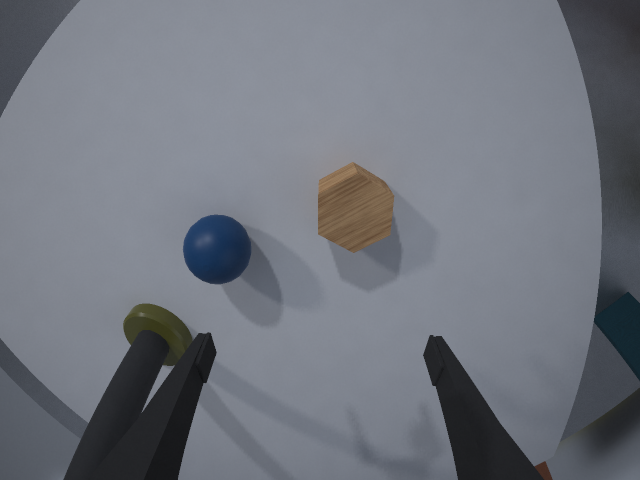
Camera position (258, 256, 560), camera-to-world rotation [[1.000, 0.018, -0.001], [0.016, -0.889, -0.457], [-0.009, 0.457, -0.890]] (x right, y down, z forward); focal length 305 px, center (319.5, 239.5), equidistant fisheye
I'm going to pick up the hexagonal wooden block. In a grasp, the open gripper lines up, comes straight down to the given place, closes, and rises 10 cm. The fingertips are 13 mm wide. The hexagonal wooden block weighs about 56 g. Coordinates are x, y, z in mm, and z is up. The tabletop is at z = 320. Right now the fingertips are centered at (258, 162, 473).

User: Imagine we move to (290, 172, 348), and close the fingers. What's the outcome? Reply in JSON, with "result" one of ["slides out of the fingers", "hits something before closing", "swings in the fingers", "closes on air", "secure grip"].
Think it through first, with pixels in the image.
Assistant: Open fingertips: (303, 211) and (421, 213)
Their height above the table: 28 mm
Way in: clear.
The fingers overlap it by 9 mm from their tips.
Width at the pads: 53 mm
Once gripped, the pads press on it head-on.
Weight: about 56 g
Center of mass: (353, 206), 2 mm horizontally from the middle of where it's gripped
The pads can hold that.
Answer: {"result": "secure grip"}

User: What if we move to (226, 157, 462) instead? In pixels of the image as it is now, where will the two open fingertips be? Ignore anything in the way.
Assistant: (164, 325) and (350, 336)

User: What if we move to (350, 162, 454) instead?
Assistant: (417, 316) and (556, 305)

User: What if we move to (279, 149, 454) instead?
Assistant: (269, 335) and (447, 333)
